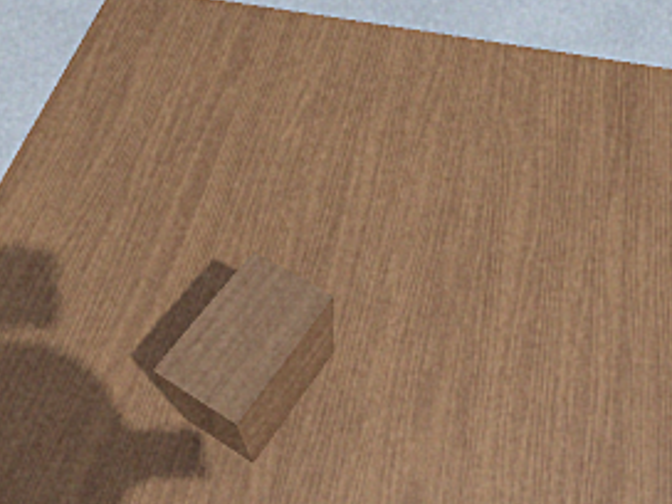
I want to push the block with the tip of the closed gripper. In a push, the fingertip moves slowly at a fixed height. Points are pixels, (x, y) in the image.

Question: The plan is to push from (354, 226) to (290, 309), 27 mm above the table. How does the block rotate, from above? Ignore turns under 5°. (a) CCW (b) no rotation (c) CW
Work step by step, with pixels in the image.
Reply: In the image, it goes mostly down.
The center of mass is at (253, 360).
The push's line passes through the center of mass.
Pushing down, through the center of mass, slides it with almost no turn.
Answer: b
